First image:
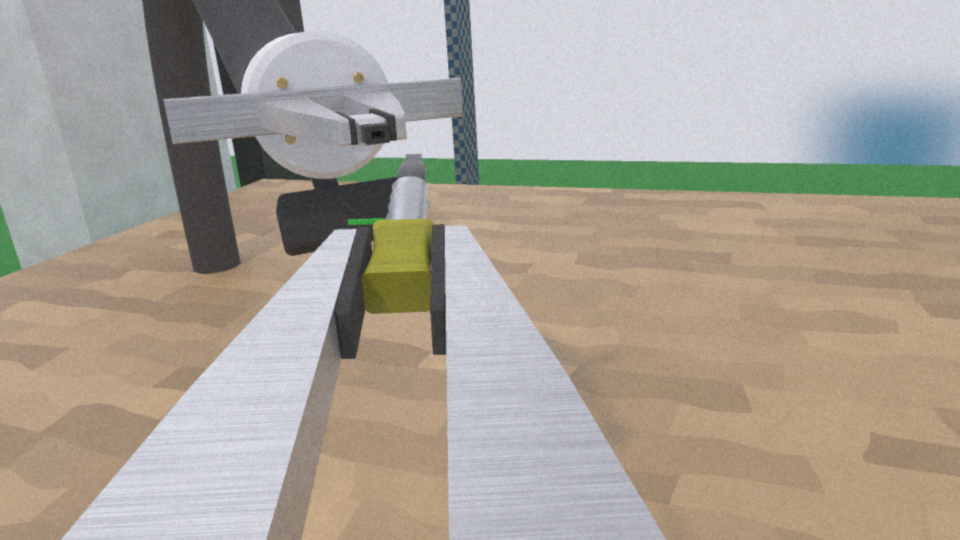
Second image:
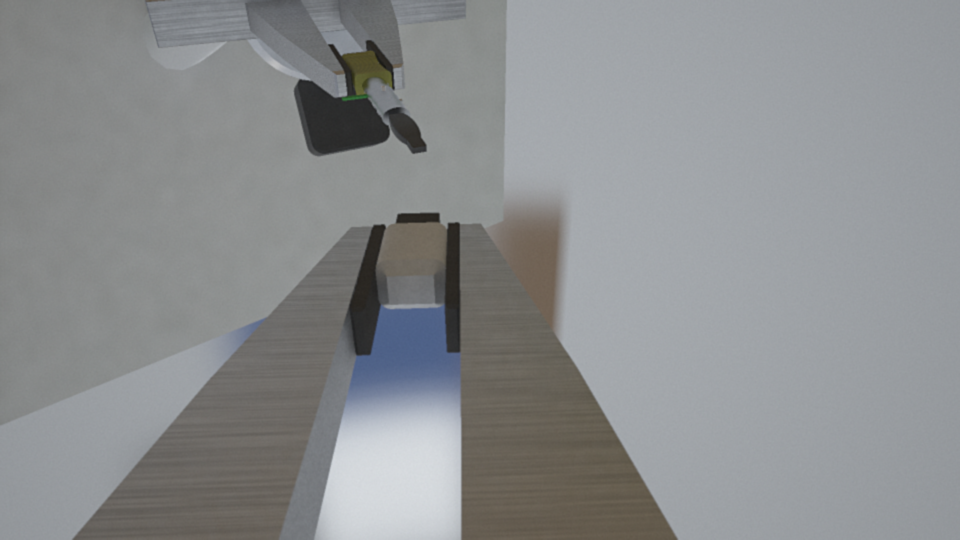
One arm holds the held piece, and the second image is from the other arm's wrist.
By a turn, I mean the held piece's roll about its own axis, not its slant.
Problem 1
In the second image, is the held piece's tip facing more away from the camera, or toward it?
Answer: Toward
